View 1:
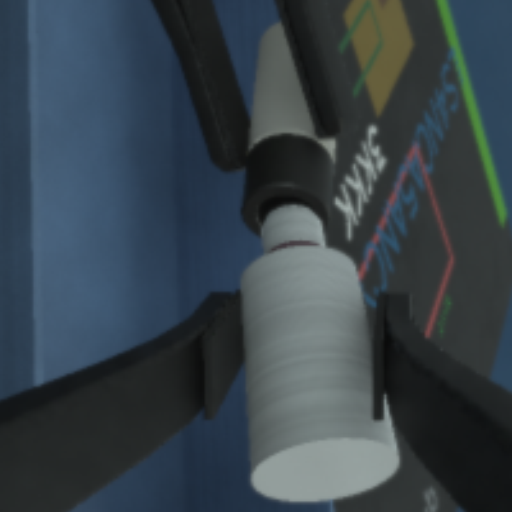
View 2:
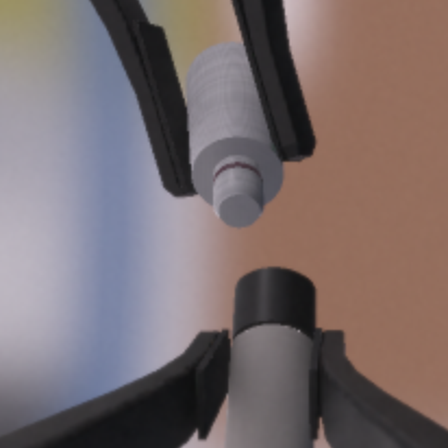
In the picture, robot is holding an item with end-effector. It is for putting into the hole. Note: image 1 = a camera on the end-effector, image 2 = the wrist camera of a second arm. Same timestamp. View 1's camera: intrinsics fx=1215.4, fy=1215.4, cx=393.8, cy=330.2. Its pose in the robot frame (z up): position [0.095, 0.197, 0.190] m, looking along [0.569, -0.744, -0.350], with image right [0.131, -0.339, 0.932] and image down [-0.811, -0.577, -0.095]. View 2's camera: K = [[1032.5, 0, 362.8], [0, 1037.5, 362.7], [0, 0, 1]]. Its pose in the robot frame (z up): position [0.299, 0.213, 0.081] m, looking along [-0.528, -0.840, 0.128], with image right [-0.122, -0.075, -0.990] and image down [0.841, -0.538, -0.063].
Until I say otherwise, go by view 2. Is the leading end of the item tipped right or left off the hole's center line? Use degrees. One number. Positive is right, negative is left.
4
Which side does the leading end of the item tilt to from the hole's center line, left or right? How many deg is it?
4 degrees right
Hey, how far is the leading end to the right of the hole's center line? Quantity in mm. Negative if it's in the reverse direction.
-6.4
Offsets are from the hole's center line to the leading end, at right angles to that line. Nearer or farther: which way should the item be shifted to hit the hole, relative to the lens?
Farther
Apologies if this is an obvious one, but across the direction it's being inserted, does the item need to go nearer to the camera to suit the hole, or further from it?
further
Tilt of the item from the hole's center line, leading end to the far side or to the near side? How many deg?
11 degrees to the near side
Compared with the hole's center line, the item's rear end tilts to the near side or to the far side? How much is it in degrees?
11 degrees to the far side
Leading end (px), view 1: (290, 220)
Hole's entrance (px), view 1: (286, 216)
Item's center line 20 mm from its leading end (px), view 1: (308, 350)
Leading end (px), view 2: (239, 211)
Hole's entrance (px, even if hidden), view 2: (276, 290)
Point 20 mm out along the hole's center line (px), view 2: (279, 195)
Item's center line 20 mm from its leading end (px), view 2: (236, 138)
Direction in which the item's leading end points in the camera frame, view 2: [0.11, 0.72, -0.68]
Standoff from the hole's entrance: 9.5 mm
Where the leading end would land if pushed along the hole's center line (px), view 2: (235, 259)
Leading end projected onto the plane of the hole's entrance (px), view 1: (294, 169)
